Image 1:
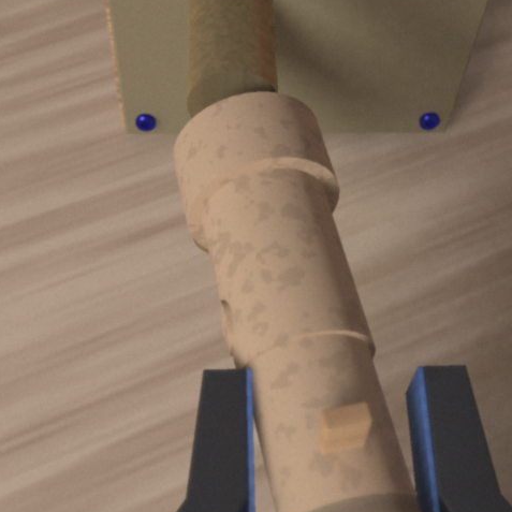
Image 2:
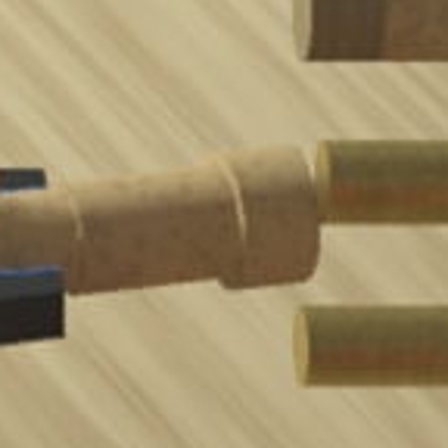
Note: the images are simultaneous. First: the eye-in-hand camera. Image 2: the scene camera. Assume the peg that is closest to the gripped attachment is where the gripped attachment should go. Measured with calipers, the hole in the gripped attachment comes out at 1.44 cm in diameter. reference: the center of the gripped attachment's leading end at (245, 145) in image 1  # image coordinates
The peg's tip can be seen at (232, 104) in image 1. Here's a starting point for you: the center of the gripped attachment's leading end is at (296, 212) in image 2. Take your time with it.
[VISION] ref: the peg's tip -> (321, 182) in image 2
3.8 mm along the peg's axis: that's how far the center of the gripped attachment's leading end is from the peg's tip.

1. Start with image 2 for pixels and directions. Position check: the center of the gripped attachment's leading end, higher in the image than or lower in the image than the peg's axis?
lower

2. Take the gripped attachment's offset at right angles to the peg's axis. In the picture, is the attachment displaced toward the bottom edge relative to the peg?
Yes

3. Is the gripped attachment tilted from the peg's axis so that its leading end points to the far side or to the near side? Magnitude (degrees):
8.7 degrees to the far side

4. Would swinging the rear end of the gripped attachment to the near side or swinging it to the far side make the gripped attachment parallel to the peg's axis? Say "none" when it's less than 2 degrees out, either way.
far side

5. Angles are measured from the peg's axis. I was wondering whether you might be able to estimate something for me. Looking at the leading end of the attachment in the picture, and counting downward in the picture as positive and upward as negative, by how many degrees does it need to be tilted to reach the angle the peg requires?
+6.2°

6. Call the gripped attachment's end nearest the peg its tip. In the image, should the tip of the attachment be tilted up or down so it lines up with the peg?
down

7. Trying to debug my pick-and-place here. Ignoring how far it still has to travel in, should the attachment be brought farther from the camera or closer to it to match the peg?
Closer

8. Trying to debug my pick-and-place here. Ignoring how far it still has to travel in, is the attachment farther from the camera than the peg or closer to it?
Farther
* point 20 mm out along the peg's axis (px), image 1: (235, 216)
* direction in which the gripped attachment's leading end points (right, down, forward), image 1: [-0.19, -0.85, 0.49]
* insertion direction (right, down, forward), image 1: [-0.01, -0.87, 0.49]
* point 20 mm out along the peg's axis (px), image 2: (192, 182)
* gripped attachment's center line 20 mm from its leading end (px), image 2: (173, 227)
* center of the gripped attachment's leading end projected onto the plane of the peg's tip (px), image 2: (320, 212)
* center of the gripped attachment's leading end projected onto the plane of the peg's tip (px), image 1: (245, 125)
